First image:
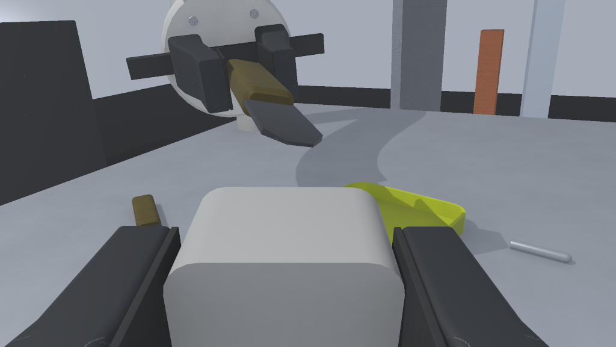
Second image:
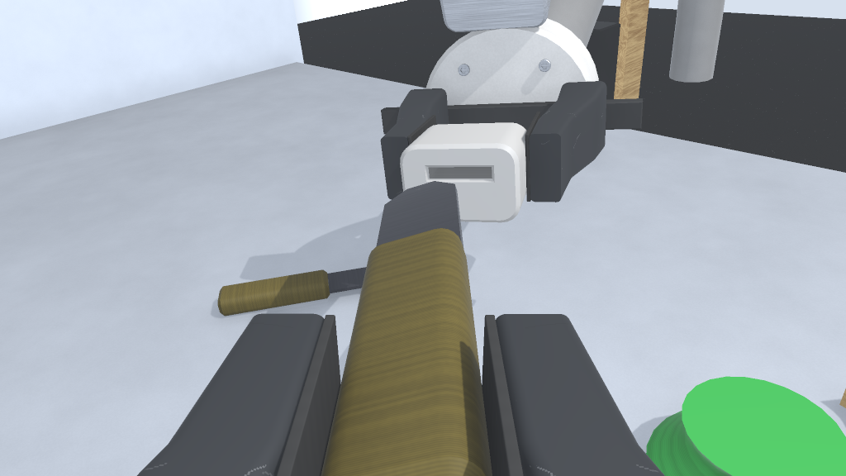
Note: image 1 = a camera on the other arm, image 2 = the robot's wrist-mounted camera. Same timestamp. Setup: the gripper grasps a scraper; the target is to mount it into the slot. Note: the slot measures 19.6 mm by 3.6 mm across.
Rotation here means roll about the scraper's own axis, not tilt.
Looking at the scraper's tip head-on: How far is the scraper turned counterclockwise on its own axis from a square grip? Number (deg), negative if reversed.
-17.3

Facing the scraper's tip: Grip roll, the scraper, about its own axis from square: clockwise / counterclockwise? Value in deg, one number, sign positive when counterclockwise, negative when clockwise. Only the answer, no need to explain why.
-17.3

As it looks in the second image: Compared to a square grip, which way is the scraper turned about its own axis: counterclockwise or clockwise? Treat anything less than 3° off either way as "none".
counterclockwise

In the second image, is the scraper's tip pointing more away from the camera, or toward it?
away

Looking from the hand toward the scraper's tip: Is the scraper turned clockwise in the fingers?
no
